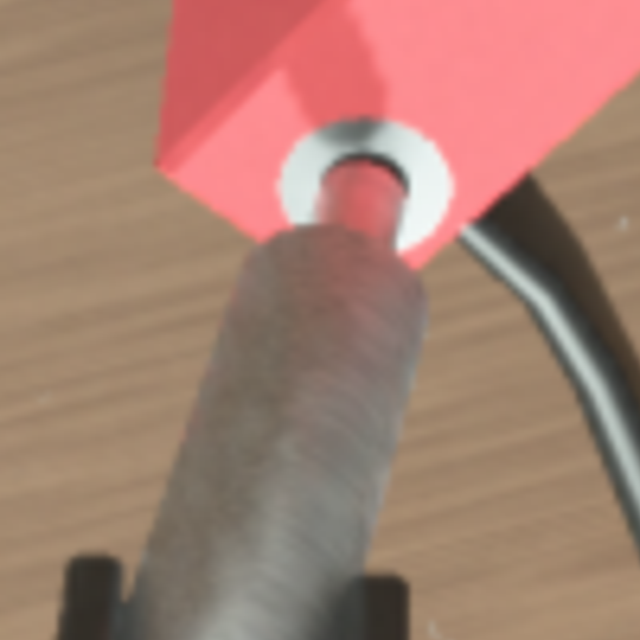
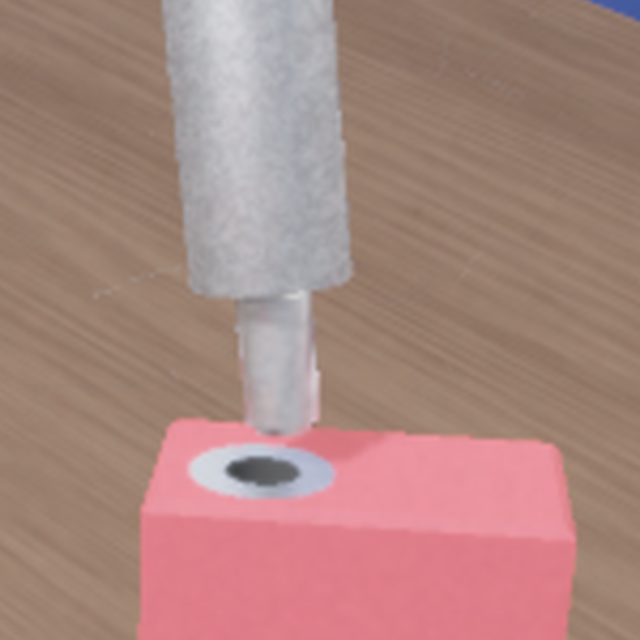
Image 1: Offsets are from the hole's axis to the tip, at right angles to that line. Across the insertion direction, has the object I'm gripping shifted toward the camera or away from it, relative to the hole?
It has shifted toward the camera.
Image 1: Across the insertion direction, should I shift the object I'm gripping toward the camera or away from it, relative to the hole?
I should shift it away from the camera.
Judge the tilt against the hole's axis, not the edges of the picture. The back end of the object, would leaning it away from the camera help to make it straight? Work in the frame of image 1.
No
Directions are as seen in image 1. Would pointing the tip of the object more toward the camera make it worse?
Yes
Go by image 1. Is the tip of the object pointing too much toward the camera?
Yes
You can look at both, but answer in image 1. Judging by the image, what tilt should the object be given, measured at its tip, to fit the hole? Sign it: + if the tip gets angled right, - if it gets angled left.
-10°
